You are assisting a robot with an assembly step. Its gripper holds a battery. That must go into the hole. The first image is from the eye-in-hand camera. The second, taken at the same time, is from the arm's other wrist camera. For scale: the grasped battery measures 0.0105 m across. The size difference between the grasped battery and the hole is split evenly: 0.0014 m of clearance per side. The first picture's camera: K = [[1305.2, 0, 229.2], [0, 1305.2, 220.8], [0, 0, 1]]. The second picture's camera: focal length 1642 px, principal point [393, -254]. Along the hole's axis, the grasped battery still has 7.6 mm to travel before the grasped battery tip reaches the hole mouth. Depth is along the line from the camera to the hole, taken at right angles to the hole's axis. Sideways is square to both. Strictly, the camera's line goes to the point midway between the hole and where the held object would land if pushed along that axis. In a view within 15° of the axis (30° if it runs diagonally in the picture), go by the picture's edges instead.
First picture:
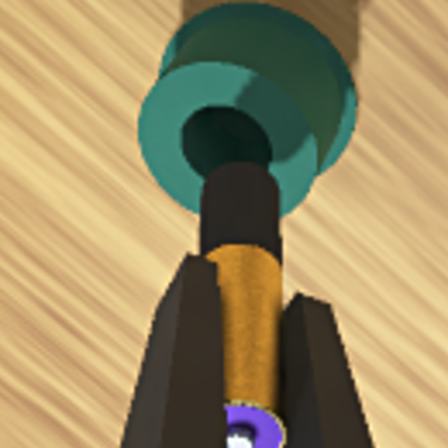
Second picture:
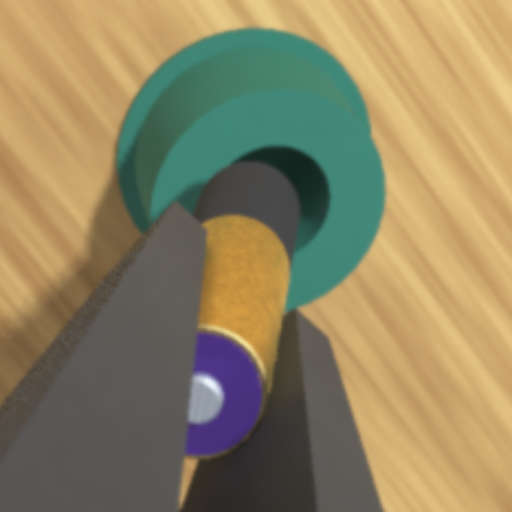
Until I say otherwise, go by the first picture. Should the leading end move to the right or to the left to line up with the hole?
left

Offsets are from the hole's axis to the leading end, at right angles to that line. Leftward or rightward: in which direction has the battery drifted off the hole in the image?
Rightward

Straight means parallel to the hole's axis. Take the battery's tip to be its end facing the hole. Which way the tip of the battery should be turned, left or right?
It should be turned to the right.
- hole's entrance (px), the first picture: [225, 147]
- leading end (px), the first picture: [240, 192]
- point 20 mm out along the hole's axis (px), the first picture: [176, 228]
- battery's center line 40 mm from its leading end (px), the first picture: [237, 410]
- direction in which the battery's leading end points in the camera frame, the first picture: [0.02, -0.60, 0.80]
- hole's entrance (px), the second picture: [270, 203]
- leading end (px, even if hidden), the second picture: [248, 210]
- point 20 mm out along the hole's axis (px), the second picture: [312, 290]
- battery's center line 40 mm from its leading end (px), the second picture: [205, 372]
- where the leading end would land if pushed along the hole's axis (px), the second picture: [235, 180]
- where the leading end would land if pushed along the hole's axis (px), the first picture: [257, 163]
